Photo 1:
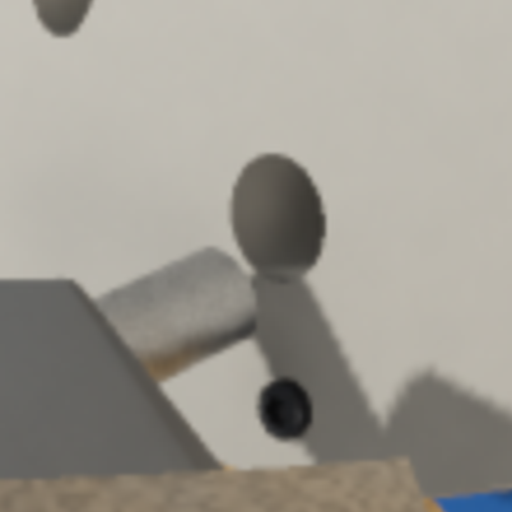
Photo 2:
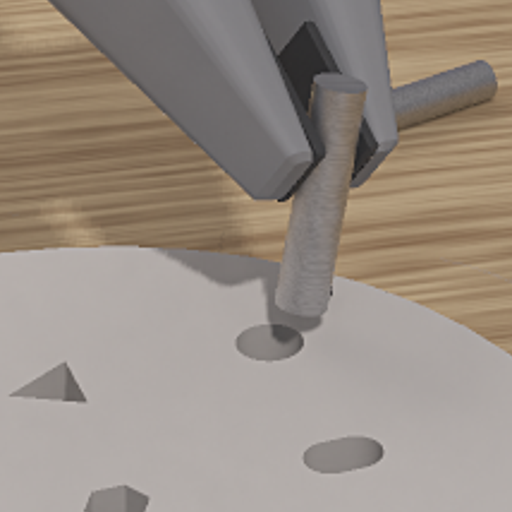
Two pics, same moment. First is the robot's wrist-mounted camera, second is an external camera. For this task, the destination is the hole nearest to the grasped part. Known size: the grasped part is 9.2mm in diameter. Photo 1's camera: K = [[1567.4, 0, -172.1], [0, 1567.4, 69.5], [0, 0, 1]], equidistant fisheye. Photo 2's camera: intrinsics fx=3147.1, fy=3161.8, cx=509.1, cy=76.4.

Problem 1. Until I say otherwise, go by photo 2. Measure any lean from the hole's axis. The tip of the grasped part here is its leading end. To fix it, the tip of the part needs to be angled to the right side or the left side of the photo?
It needs to be angled to the right side.

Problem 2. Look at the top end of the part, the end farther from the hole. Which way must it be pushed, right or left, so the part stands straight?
Left

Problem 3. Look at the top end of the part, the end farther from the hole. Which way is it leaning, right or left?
Right

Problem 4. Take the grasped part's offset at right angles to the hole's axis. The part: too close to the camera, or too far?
Too far

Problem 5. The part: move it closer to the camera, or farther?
Closer

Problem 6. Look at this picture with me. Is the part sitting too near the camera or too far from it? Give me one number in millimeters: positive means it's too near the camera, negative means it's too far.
-4.3 mm

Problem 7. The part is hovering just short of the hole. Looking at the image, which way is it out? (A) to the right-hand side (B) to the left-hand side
A

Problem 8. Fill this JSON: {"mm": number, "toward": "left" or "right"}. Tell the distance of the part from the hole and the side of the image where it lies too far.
{"mm": 5.5, "toward": "right"}

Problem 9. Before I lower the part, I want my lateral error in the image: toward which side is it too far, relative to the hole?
The right.

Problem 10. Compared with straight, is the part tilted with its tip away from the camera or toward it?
It's tilted with its tip toward the camera.

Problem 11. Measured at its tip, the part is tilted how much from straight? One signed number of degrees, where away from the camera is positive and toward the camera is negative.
-8°
